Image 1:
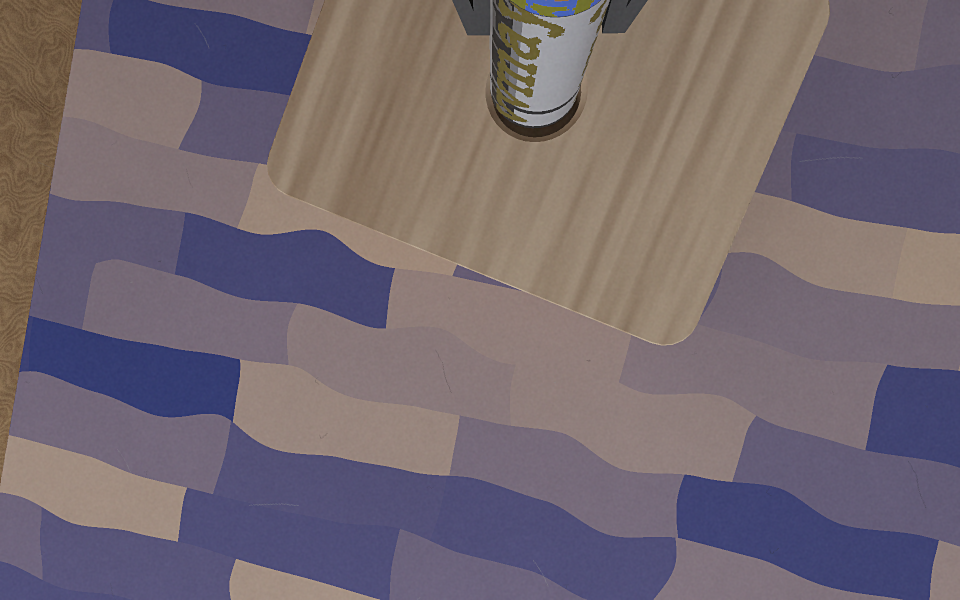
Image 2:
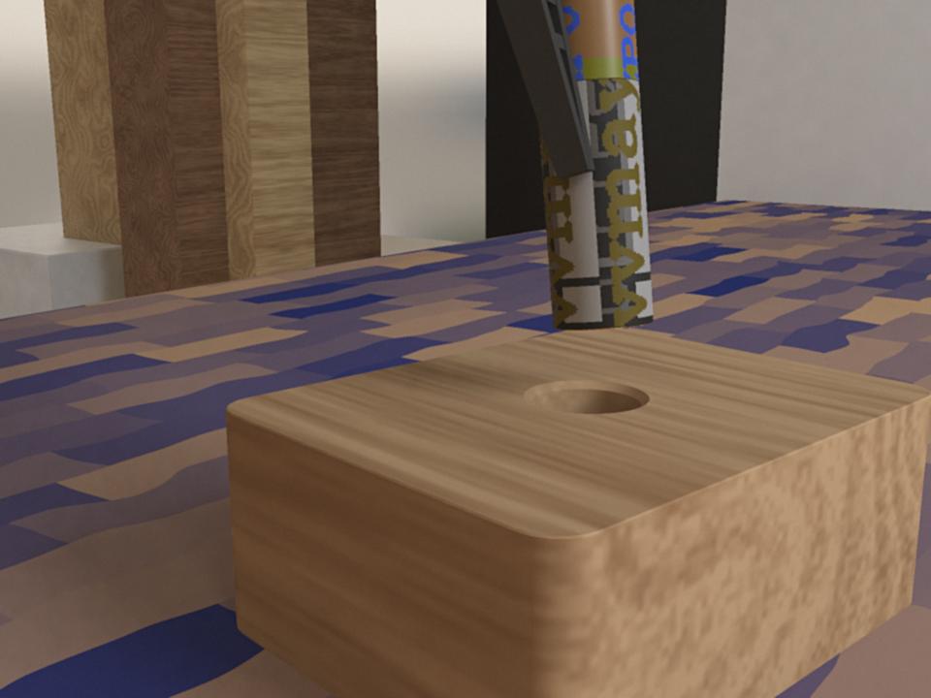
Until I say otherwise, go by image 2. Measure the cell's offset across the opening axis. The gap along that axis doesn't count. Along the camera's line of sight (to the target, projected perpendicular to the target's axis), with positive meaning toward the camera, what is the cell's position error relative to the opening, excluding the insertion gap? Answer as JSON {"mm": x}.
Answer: {"mm": 1.3}

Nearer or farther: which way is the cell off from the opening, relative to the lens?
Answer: Nearer

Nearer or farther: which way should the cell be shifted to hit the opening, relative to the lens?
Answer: Farther

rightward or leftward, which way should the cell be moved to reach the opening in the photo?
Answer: leftward

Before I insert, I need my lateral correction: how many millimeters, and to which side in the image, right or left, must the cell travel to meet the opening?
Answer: 3.2 mm, left

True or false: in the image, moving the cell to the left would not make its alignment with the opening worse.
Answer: True

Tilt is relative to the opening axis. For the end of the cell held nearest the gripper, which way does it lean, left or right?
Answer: left

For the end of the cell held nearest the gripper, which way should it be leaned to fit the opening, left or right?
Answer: right

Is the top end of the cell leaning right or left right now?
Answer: Left

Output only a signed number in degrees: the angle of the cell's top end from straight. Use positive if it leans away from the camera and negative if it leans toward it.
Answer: 7.2

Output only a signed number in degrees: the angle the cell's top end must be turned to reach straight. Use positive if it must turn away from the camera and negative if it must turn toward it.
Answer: -7.2

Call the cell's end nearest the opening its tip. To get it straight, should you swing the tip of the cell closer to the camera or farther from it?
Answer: farther
